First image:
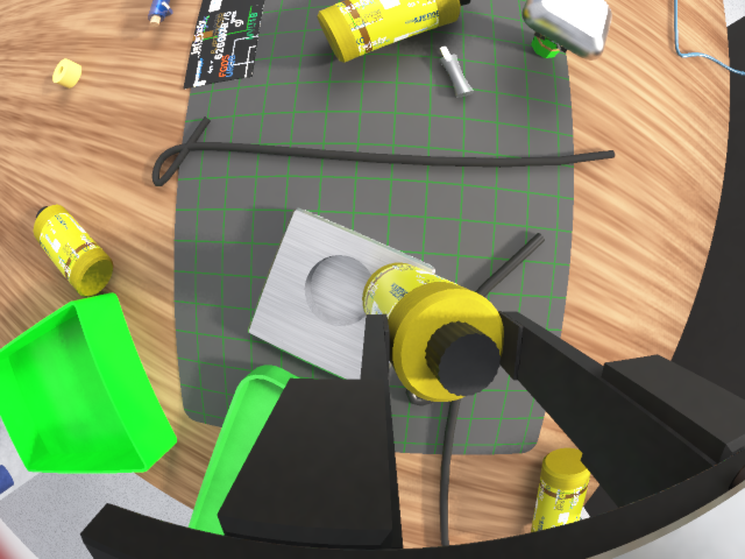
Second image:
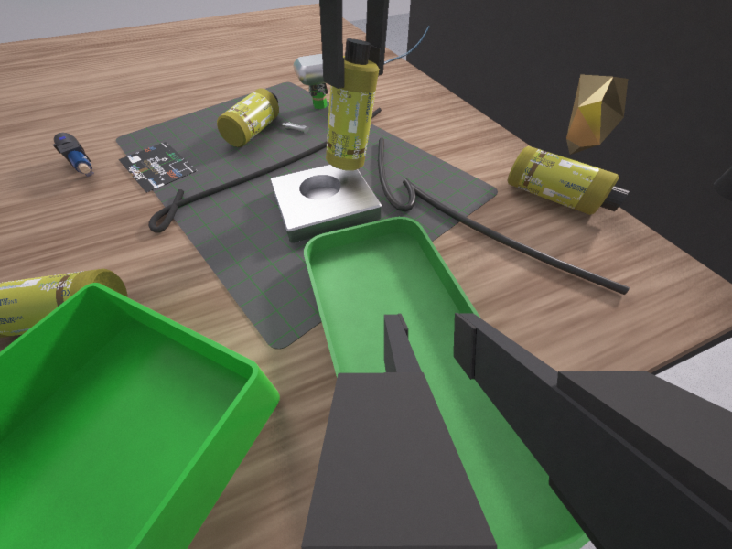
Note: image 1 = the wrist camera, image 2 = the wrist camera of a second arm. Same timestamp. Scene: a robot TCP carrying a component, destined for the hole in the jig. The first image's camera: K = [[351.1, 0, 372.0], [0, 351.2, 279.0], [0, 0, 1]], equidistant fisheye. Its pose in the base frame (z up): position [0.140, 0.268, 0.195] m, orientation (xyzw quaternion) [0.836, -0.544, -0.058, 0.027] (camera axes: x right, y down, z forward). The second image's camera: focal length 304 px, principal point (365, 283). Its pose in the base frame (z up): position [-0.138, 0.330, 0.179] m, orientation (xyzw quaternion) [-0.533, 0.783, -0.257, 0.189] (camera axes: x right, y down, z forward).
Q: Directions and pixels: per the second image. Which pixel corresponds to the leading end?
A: (344, 162)
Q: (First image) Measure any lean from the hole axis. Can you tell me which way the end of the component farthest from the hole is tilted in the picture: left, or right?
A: Right
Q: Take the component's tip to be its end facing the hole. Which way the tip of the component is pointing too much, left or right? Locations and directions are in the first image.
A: It points too much to the left.
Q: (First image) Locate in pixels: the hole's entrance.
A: (339, 291)
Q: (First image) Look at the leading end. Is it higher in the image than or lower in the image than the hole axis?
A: lower
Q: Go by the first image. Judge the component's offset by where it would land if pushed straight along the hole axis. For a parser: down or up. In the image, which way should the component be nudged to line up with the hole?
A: up
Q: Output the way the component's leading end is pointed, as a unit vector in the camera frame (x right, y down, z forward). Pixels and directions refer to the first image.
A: [-0.14, -0.15, 0.98]
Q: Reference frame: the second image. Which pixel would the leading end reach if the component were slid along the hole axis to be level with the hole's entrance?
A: (345, 173)
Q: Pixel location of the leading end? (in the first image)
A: (397, 297)
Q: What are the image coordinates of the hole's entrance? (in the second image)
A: (320, 186)
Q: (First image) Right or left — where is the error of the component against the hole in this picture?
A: Right
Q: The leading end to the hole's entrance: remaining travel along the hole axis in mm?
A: 11.0 mm
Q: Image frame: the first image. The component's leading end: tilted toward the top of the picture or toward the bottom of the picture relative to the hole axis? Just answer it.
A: up
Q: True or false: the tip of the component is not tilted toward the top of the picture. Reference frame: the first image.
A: False
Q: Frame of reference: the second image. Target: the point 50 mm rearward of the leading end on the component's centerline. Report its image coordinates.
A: (351, 102)
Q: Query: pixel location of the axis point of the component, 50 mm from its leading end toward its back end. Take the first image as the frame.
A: (426, 324)
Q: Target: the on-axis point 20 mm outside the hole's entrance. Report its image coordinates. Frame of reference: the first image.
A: (332, 297)
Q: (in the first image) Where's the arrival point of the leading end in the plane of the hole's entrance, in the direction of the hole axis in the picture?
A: (397, 294)
